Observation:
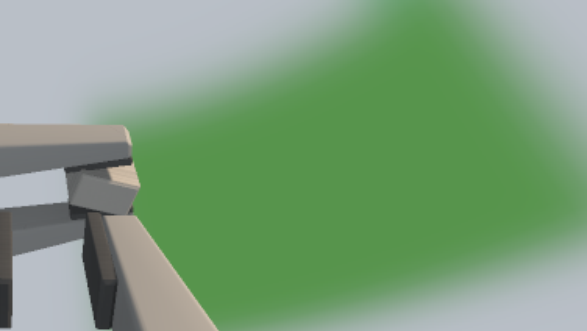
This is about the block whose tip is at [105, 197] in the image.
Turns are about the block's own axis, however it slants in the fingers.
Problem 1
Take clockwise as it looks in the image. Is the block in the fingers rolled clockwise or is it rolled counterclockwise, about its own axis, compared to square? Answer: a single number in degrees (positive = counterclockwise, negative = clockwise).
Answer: -24
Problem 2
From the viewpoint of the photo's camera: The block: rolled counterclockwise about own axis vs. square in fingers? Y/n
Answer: No
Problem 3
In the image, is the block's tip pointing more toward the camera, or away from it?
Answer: Toward
